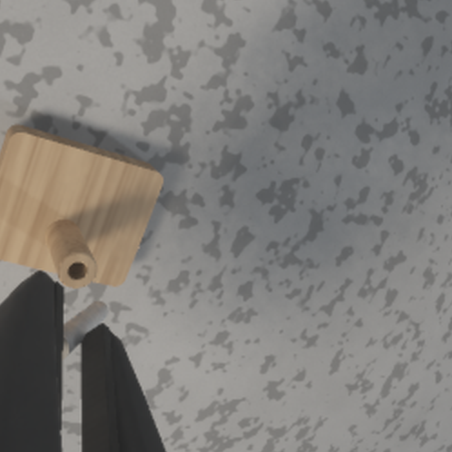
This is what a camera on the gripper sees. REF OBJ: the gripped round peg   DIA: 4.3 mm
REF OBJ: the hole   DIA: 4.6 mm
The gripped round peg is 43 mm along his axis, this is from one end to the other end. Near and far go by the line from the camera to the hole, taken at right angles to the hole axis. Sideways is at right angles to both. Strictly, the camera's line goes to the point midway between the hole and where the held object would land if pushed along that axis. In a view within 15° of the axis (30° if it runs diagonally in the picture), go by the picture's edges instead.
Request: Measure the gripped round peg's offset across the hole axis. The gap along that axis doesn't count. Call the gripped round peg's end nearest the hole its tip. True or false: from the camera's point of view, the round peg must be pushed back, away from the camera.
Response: False

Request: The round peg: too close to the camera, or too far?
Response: Too far

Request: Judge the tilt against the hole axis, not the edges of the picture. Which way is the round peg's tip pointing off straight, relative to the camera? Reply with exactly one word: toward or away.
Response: away

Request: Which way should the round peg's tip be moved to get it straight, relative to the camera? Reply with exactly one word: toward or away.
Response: toward
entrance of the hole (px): (77, 271)
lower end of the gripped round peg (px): (98, 310)
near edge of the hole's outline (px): (74, 263)
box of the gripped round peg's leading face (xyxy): [88, 300, 108, 320]
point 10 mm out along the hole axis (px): (85, 290)
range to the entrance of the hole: 14.3 cm
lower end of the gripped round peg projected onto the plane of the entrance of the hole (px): (84, 277)
